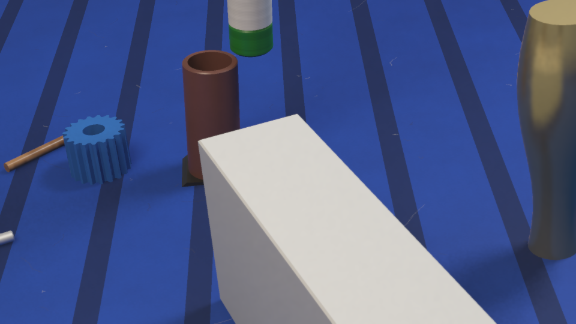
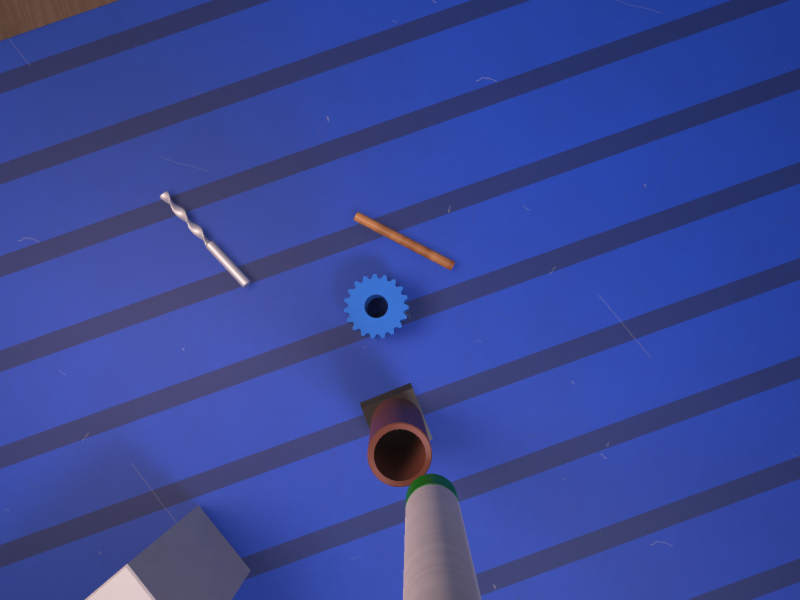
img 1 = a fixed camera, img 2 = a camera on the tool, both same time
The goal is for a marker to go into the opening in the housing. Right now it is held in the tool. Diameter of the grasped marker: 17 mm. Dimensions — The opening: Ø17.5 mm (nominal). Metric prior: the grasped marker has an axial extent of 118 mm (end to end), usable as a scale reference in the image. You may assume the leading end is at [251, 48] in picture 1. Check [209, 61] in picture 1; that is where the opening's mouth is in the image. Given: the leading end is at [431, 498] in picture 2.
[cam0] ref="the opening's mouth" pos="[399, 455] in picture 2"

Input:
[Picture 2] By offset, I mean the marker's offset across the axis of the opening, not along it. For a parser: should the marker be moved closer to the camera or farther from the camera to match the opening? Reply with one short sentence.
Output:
It should be moved closer to the camera.
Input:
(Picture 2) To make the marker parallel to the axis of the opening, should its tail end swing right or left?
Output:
right
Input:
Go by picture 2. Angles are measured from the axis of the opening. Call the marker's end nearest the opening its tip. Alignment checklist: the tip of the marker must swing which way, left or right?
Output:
left
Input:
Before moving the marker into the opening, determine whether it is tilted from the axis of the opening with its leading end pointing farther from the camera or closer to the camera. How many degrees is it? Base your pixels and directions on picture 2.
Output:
0°
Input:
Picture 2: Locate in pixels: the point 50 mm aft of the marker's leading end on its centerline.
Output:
[438, 569]
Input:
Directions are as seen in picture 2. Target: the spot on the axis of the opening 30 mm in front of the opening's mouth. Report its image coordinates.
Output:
[402, 484]
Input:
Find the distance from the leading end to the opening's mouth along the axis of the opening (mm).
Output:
2.7 mm
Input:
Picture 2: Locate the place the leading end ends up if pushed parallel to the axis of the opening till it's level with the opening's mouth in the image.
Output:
[430, 495]
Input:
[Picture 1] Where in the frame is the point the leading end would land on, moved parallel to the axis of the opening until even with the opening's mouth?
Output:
[251, 54]
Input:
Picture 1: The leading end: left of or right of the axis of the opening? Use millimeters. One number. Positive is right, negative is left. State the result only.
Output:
16.5
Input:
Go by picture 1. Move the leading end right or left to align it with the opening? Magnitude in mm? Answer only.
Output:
left, 16.5 mm
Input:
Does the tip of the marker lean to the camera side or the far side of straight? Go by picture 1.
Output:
It leans to the far side, by 2°.
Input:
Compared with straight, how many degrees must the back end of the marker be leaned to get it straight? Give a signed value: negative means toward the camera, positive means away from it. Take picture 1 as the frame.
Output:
+2°
